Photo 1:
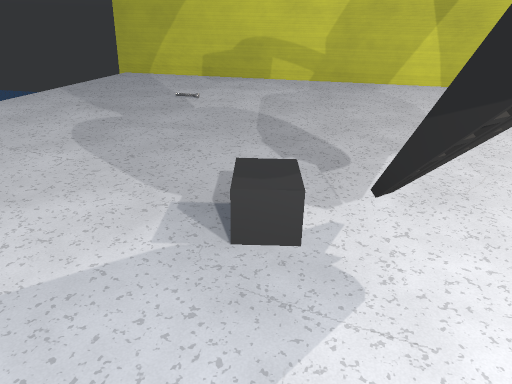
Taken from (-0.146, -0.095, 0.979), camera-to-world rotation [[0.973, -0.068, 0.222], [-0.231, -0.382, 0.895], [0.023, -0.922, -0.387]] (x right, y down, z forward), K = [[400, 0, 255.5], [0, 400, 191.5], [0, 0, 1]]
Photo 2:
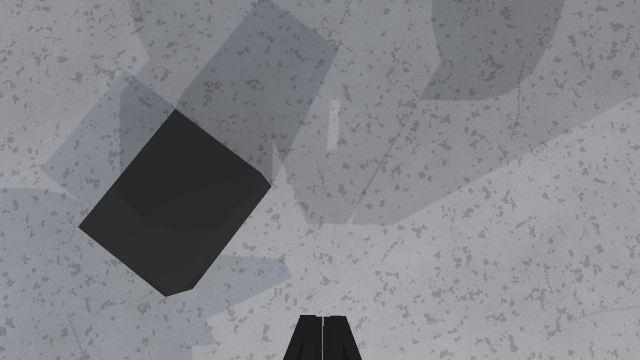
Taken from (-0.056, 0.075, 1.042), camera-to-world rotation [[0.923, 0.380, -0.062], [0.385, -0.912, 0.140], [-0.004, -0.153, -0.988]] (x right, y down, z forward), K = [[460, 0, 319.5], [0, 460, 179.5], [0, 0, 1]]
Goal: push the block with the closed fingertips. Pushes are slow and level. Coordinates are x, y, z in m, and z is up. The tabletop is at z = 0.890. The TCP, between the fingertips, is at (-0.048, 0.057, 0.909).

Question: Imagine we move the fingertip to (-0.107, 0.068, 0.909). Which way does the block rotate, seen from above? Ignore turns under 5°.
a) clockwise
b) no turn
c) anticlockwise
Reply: a

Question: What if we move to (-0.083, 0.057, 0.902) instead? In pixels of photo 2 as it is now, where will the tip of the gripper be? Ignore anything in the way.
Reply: (217, 271)
